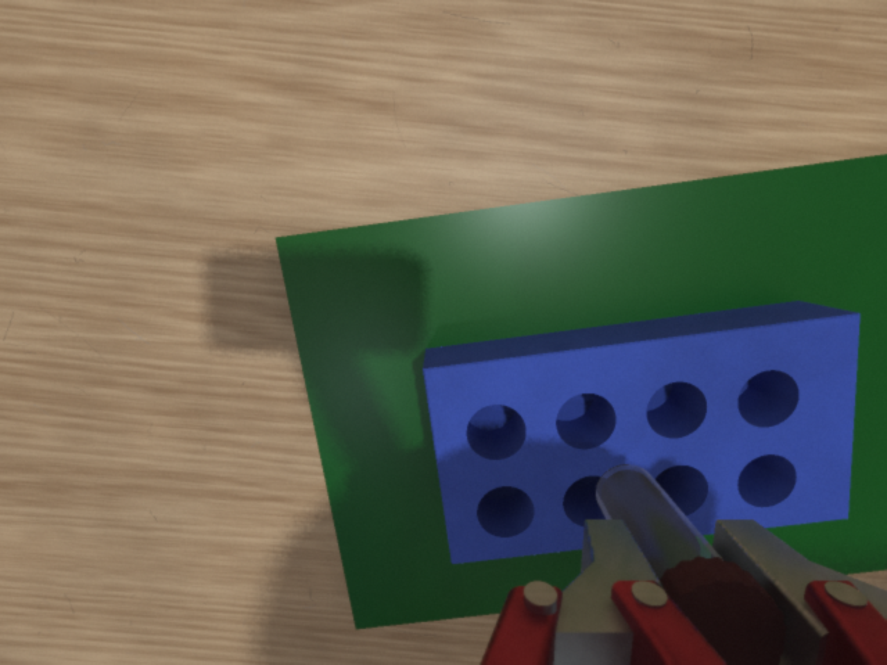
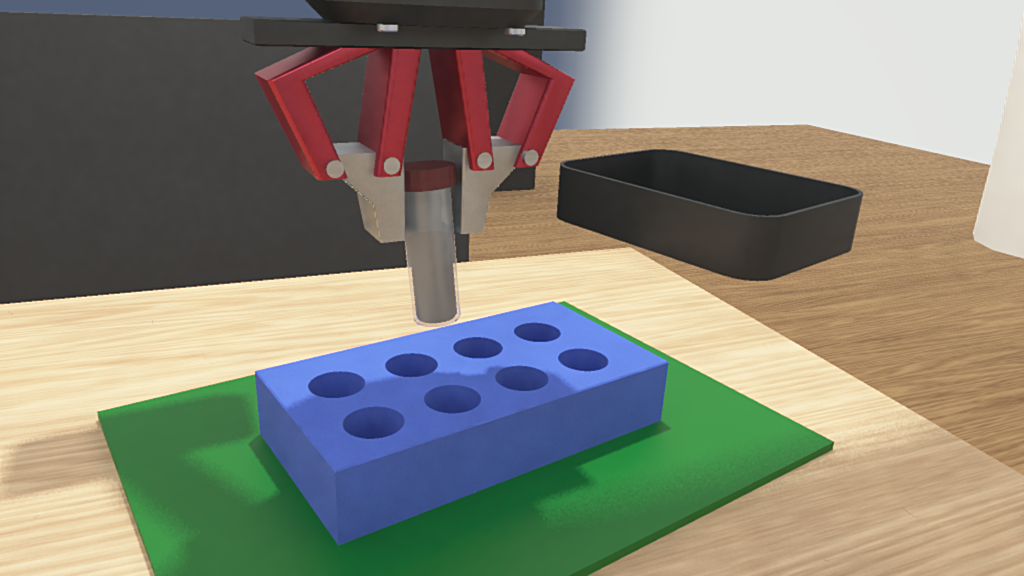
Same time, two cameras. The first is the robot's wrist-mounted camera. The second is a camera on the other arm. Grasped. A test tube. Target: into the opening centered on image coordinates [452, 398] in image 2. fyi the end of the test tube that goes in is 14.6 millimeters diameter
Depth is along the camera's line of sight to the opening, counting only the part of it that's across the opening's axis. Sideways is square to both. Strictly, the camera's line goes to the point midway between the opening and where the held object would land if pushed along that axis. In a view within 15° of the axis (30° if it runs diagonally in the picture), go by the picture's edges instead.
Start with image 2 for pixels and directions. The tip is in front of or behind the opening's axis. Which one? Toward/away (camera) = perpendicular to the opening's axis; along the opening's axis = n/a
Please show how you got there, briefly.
Image 2: tip at (437, 319), opening at (452, 398)
Image 1: tip at (625, 490), opening at (591, 502)
Let g be the gap along the axis, d the offset away from image 2's camera, and s the offset to the right in image 2
s ≈ -4.9 mm
In image 2 it looks 24.0 mm out along the axis: 0.87 g + 0.49 d + 0.01 s = 24.0
In image 1 it looks 0.9 mm out along the axis: 0.58 g - 0.5 d + 0.64 s = 0.9
Solving: g = 19.5 mm, d = 14.5 mm
So: behind
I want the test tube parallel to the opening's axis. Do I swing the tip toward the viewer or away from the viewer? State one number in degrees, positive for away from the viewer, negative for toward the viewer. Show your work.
If it were straight, the test tube would be seen about 66° from end-on
It's seen about 70° from end-on
Its tail end leans 70 - 66 = 4° away from the viewer, so its tip points toward the viewer
So: 4
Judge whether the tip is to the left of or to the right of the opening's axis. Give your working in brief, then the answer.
Tip at (437, 319), opening at (452, 398)
Gap along the axis ≈ 19.4 mm
Pushed straight in, it lands at (436, 375)
Its miss has a component of 16.2 px to the left
Scale that way ≈ 3.28 px/mm
Offset = 16.2 / 3.28 = 4.9 mm
So: left
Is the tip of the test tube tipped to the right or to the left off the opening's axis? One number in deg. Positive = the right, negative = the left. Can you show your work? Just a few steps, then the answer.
Tip at (437, 319)
30 mm back along its center line: (428, 223)
If it were straight, that would be at (438, 224)
The difference has a component of 10.0 px to the left
At about 3.44 px/mm, that's 10.0 / 3.44 = 2.9 mm
Its tail end leans asin(2.9 / 30) = 6° that way, so its tip points to the right
So: 6
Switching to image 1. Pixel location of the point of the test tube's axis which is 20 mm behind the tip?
(655, 535)
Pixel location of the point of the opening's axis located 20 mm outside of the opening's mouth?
(616, 546)
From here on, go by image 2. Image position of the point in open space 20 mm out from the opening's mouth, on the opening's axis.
(453, 337)
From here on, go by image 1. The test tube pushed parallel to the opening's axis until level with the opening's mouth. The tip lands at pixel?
(599, 454)
